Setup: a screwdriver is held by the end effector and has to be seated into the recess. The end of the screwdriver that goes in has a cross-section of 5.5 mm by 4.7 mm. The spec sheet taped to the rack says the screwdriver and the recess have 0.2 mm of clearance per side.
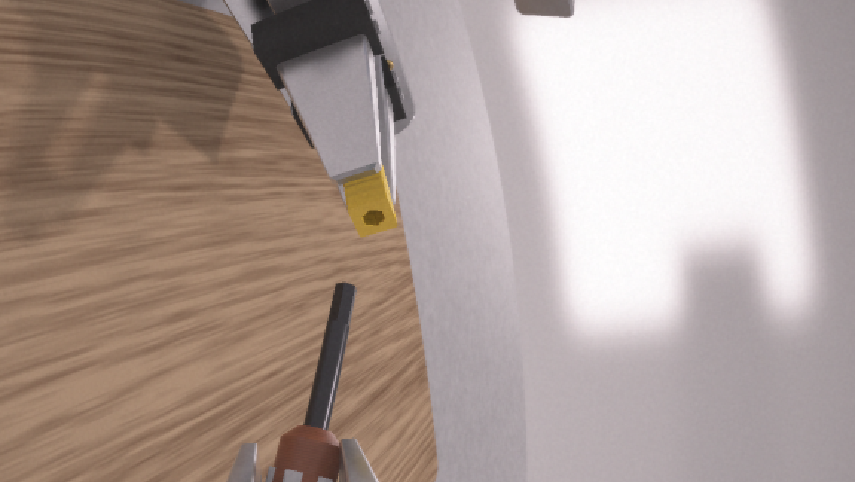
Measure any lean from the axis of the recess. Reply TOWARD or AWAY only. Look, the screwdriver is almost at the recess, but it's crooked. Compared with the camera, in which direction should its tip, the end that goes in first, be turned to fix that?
AWAY

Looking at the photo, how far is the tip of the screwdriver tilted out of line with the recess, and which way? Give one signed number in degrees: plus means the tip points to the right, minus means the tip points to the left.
17.8°

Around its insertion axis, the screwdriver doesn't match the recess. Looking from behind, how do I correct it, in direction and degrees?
Counter-clockwise by 11.3°

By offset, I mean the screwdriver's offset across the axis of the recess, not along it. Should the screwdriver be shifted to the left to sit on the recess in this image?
No

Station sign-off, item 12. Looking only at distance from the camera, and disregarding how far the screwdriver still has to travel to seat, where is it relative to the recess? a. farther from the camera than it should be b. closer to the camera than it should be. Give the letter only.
a

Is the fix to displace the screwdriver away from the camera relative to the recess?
No
